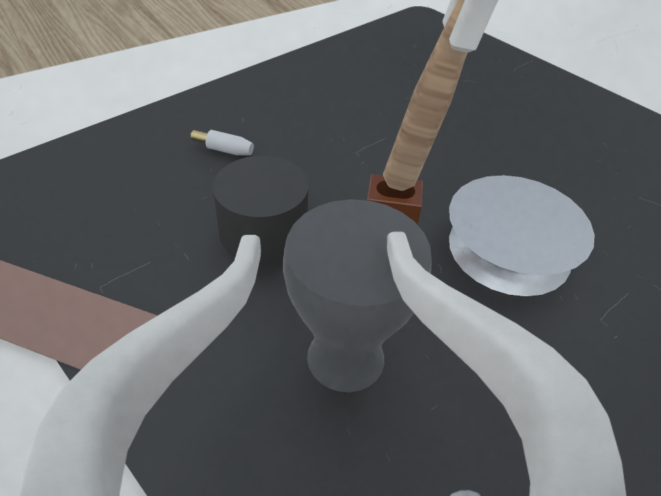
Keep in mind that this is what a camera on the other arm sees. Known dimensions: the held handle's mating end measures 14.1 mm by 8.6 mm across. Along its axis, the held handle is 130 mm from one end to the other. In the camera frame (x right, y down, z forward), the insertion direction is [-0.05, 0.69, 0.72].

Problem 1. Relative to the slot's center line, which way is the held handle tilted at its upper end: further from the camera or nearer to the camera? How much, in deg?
Nearer, 1°
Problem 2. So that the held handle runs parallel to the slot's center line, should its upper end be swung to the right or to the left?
Left
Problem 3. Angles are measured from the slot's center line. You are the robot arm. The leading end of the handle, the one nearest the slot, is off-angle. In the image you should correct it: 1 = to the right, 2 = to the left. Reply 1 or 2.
1
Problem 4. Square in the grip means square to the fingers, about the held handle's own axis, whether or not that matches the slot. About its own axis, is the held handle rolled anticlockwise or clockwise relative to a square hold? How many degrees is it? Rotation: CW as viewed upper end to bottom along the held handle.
Clockwise, 12°
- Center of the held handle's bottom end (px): [396, 185]
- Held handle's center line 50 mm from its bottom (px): [438, 82]
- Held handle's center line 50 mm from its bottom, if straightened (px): [414, 76]
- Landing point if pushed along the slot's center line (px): [395, 189]
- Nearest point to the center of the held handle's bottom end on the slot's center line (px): [396, 185]
